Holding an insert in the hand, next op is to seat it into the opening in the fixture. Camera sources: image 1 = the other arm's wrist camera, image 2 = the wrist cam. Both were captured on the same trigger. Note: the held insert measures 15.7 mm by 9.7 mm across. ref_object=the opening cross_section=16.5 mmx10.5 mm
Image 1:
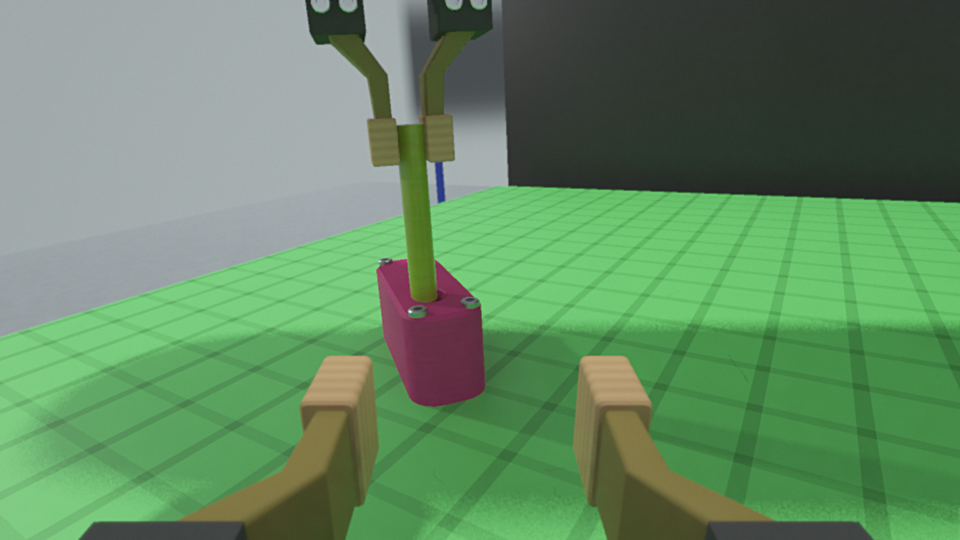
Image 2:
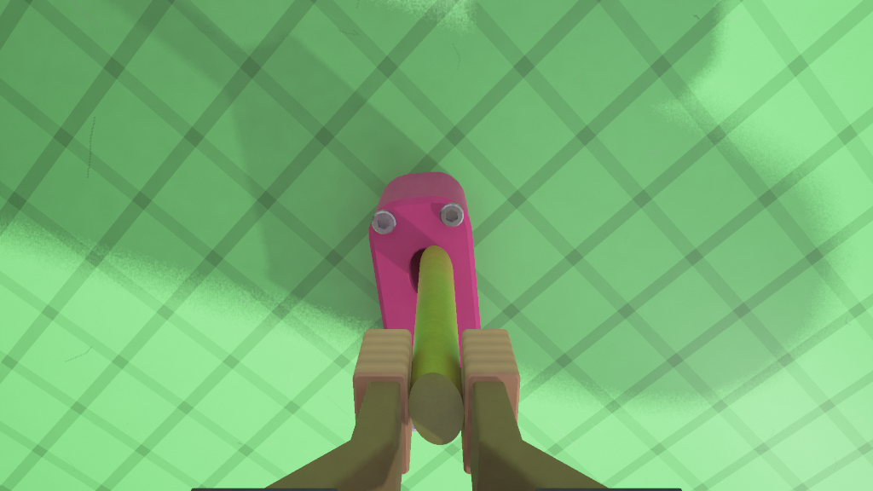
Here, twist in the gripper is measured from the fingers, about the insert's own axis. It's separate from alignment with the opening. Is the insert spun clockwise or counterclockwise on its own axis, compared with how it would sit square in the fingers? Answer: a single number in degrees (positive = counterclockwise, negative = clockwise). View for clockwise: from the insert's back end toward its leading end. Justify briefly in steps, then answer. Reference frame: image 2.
Across its leading end, its midline runs from (420, 272) to (452, 268)
Square in the fingers, that would run from (420, 270) to (452, 270)
So it's rolled about 8° counterclockwise
=> 8
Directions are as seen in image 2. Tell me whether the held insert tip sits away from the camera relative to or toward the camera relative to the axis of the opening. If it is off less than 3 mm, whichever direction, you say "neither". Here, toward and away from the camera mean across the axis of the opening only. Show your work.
Image 2: leading end at (436, 270), opening at (426, 275)
Image 1: leading end at (424, 295), opening at (431, 294)
Let g be the gap along the axis, d the offset away from image 2's camera, and s the offset to the right in image 2
s ≈ 2.9 mm
In image 2 it looks -1.6 mm out along the axis: 0.4 g + 0.92 d - 0.02 s = -1.6
In image 1 it looks -0.3 mm out along the axis: 0.94 g + 0.33 d - 0.03 s = -0.3
Solving: g = 0.4 mm, d = -1.9 mm
=> neither
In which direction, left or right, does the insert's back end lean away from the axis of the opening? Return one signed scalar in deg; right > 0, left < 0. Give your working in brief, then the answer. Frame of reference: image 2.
Leading end at (436, 270)
50 mm back along its center line: (436, 366)
If it were straight, that would be at (436, 366)
The difference has a component of 0.0 px right
At about 4.92 px/mm, that's 0.0 / 4.92 = 0.0 mm
Its back end leans asin(0.0 / 50) = 0° that way
=> 0
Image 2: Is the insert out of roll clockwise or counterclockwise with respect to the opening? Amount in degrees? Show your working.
Across its leading end, its midline runs from (420, 272) to (452, 268)
Matched to the opening, that would run from (420, 271) to (452, 268)
So it's rolled about 2° counterclockwise
=> Counterclockwise, 2°
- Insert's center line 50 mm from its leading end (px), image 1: (412, 164)
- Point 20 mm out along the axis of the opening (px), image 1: (427, 244)
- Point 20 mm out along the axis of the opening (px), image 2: (425, 305)
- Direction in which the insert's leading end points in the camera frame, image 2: [0.00, -0.34, 0.94]
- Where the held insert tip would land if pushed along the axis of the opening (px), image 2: (436, 269)
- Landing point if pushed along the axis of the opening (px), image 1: (424, 296)
